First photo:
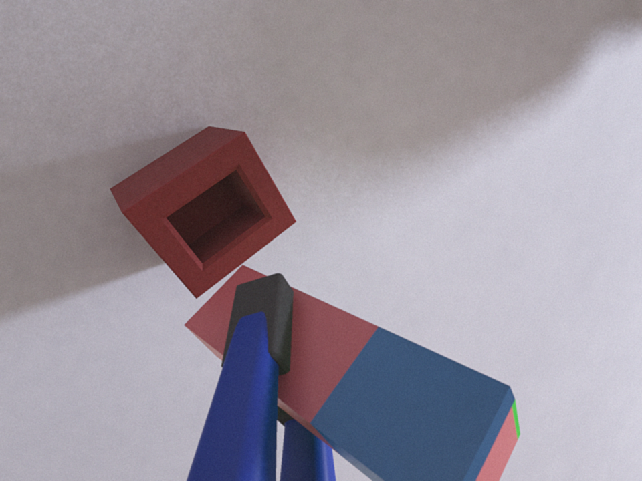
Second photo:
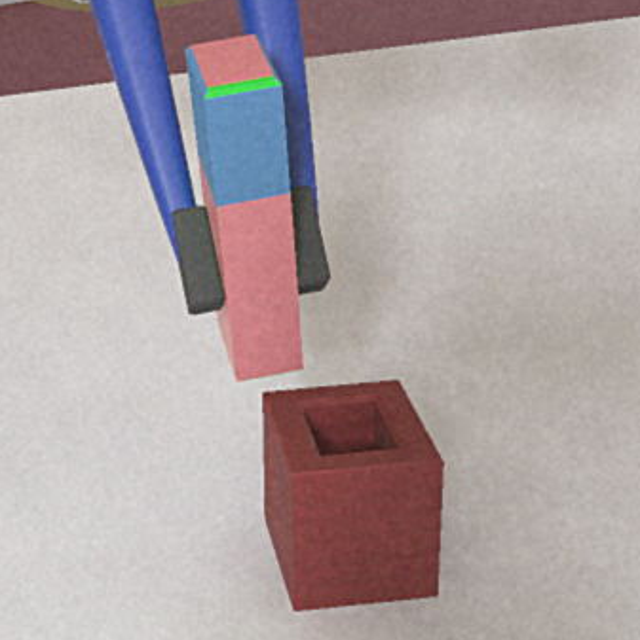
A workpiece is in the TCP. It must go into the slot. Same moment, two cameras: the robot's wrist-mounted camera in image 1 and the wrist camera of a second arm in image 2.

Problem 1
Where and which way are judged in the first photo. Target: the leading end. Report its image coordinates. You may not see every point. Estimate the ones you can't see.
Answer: (227, 309)
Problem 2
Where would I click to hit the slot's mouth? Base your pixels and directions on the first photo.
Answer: (220, 218)
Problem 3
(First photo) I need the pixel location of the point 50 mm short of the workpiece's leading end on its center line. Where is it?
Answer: (449, 446)
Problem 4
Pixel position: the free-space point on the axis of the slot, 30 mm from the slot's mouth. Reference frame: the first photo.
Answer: (280, 263)
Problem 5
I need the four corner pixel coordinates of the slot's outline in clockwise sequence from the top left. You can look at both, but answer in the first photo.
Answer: (166, 218), (237, 170), (267, 217), (203, 265)
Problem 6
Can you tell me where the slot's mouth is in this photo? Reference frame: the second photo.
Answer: (348, 423)
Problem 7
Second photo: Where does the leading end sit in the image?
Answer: (260, 350)
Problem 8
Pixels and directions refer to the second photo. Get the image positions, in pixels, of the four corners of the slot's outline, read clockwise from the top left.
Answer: (300, 402), (374, 396), (399, 445), (321, 452)
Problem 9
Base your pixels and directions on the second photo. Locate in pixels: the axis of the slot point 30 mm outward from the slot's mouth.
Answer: (350, 259)
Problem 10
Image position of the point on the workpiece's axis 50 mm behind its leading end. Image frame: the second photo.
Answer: (234, 92)
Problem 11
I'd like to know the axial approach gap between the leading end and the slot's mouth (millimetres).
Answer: 9.9 mm
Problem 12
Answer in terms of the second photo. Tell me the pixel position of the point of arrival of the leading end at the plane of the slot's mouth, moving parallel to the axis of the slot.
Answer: (261, 401)
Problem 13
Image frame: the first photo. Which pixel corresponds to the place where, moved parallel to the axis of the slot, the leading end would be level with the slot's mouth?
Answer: (213, 291)
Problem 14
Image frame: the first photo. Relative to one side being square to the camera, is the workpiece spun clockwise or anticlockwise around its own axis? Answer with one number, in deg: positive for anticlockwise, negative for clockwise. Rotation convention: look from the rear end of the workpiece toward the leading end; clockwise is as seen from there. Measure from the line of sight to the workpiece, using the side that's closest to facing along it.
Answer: -12.8
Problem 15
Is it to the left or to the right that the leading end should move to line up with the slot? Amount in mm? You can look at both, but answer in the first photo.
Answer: right, 3.2 mm
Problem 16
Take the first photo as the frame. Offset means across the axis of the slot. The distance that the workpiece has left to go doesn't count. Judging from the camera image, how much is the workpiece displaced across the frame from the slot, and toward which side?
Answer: 3.2 mm toward the left
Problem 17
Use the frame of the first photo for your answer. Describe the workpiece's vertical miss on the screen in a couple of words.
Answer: Too far down
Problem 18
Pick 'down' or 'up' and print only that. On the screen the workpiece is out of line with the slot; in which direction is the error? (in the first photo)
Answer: down
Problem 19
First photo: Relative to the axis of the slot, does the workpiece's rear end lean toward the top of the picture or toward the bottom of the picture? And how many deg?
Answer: up, 1.0 degrees
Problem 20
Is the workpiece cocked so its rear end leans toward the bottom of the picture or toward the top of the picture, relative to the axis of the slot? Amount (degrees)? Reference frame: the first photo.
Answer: up, 1.0 degrees
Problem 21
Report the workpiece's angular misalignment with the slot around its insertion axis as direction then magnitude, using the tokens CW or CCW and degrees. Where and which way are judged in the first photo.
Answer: CCW 2.1
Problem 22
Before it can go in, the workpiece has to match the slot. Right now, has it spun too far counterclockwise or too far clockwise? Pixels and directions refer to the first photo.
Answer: counterclockwise
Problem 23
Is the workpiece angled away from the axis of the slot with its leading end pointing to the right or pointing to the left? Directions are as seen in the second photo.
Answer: right
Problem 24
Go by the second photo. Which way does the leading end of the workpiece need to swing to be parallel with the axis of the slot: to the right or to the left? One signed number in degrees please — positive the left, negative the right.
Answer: +3.1
